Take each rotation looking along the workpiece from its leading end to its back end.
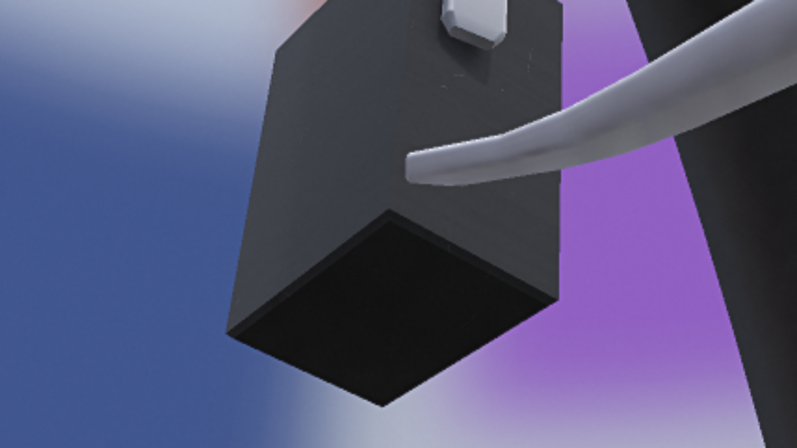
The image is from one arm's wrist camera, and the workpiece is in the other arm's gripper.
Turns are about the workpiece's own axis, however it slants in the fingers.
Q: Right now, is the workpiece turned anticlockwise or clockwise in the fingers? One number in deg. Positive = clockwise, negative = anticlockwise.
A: 11
